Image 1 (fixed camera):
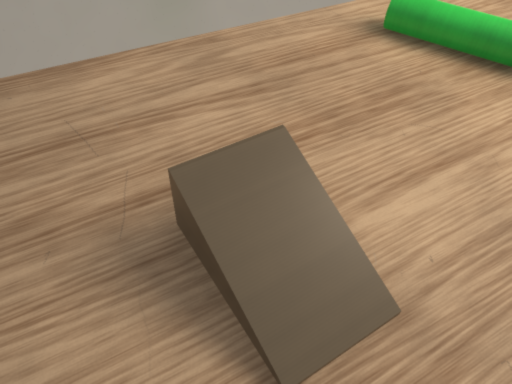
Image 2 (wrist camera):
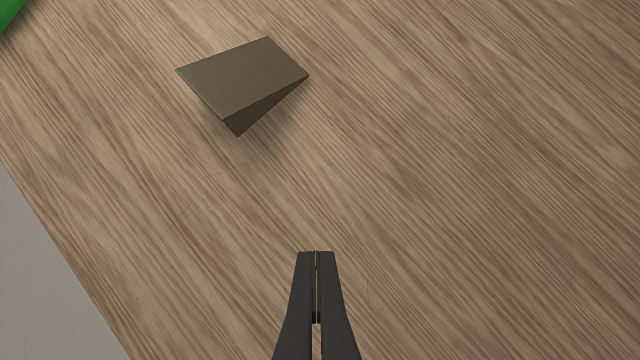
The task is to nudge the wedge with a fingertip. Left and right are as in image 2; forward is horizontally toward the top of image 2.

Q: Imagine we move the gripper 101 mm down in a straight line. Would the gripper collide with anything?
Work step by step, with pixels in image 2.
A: Path of the gripper's tip: (315, 255) to (315, 242)
Height above the table: 89 mm to -12 mm
After 89 mm, a finger hits the table at (315, 246).
Answer: Yes.
